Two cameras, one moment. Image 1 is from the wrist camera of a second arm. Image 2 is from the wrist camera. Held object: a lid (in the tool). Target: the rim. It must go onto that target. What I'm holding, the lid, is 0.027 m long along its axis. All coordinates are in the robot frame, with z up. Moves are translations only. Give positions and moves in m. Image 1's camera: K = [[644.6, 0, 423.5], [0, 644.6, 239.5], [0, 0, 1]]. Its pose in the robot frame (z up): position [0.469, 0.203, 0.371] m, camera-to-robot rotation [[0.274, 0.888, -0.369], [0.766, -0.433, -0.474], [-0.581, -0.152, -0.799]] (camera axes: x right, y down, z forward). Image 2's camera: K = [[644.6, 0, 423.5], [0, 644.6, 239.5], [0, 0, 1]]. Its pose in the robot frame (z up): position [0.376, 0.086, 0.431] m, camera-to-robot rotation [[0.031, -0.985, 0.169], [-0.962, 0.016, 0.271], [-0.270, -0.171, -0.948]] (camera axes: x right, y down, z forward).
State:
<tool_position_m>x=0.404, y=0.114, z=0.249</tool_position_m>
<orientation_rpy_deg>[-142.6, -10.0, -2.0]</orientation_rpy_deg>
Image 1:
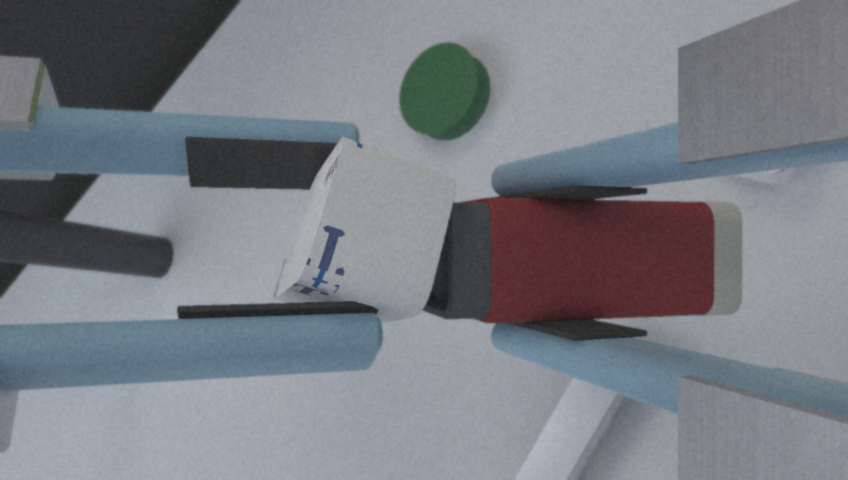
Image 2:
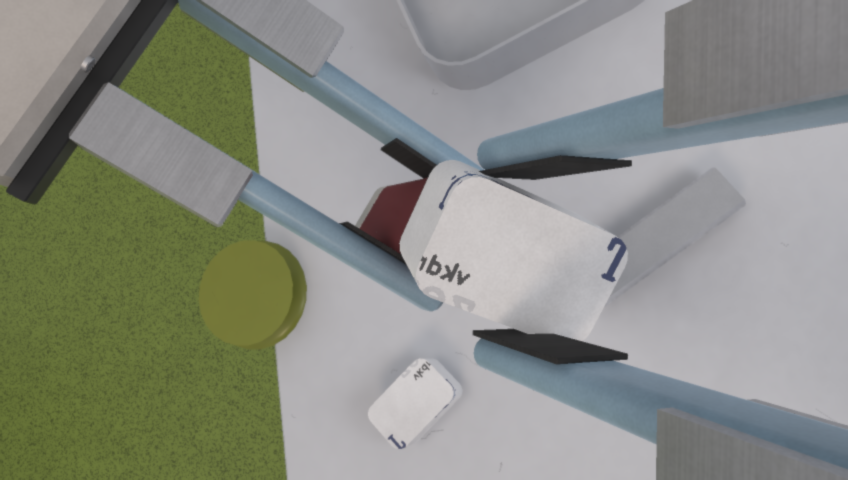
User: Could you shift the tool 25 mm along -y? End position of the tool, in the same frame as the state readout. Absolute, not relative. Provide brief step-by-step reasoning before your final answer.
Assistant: Now at x=0.404, y=0.114, z=0.249
Move by x=0.000, y=-0.025, z=0.000
x: 0.404 + 0.000 = 0.404
y: 0.114 - 0.025 = 0.089
z: 0.249 + 0.000 = 0.249
Answer: x=0.404, y=0.089, z=0.249

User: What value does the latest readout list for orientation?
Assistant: [-142.6, -10.0, -2.0]
